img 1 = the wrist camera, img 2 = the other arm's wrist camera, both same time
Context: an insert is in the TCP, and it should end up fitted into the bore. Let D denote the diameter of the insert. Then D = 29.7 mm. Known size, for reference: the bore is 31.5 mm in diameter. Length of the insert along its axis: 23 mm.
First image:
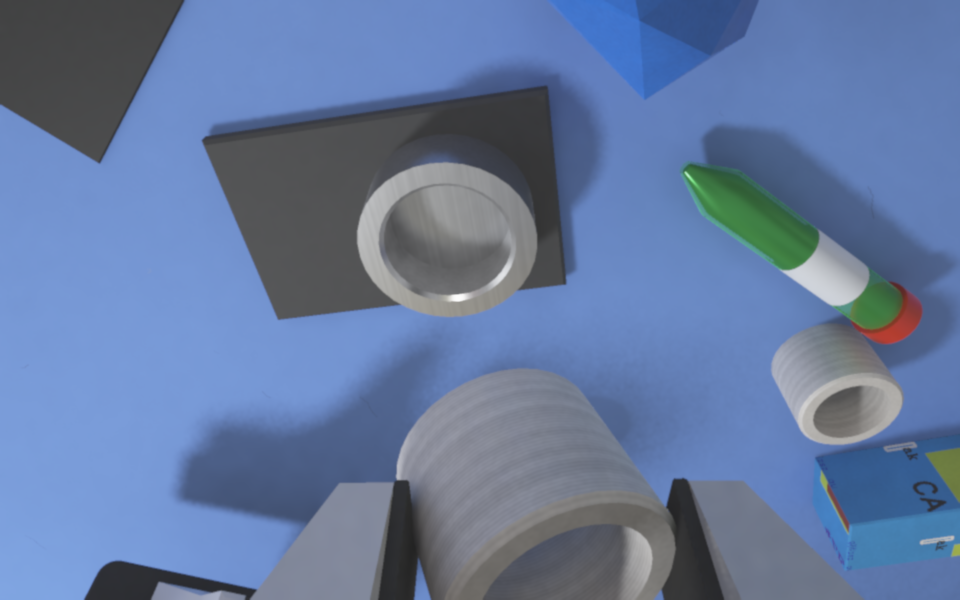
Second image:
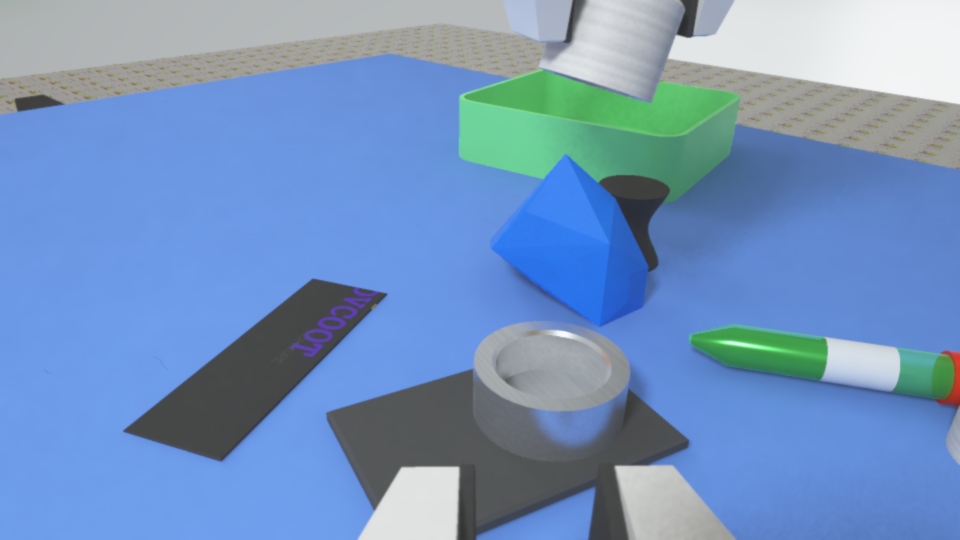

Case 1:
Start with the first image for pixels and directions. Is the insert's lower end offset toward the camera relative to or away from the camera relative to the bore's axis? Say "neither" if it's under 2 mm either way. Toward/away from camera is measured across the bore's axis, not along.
toward

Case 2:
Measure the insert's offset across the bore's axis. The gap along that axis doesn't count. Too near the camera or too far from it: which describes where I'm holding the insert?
Too near the camera.

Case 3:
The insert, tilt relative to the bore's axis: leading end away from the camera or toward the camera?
away

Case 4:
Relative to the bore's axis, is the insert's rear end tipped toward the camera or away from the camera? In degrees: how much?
toward, 6°

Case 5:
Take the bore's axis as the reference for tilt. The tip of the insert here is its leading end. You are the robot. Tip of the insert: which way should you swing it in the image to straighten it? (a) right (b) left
a

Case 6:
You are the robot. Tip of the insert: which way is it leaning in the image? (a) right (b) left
b

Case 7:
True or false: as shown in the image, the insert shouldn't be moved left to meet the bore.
False

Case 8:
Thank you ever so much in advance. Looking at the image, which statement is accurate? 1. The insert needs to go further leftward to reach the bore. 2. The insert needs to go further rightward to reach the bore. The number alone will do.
1
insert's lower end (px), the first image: (498, 454)
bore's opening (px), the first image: (447, 245)
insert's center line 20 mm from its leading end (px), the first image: (555, 569)
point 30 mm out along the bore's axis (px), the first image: (440, 321)
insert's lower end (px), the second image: (594, 85)
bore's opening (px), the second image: (551, 361)
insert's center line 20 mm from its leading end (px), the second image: (621, 3)
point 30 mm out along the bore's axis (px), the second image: (559, 267)
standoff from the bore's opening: 74.5 mm
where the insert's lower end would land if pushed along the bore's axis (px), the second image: (570, 335)
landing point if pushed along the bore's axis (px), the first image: (493, 207)
